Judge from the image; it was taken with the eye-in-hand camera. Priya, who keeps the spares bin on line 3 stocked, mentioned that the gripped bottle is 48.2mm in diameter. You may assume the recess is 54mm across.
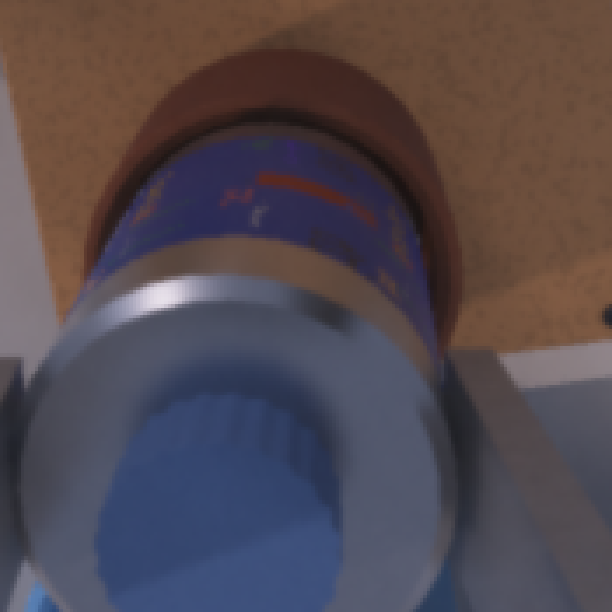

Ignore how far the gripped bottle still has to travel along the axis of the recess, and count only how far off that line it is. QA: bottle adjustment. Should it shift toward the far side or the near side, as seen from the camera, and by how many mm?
Far side, 3.2 mm

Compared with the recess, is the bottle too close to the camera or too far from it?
Too close
